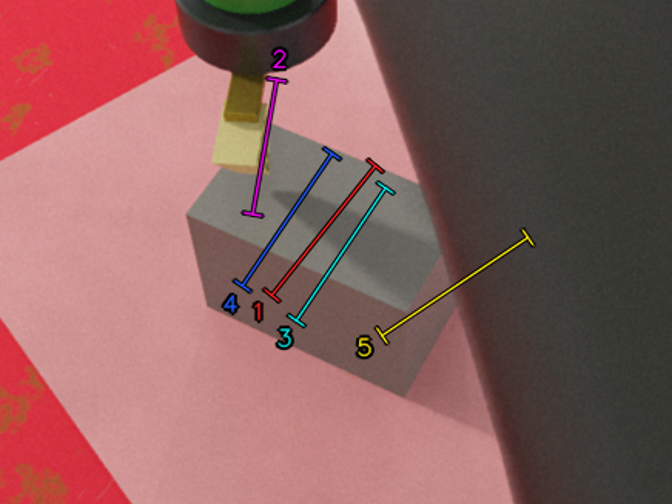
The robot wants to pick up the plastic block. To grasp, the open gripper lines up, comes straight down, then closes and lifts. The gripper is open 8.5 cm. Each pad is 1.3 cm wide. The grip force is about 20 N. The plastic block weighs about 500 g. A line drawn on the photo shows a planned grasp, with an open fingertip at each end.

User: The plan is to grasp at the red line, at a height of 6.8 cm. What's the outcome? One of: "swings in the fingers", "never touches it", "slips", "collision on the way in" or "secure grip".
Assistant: secure grip
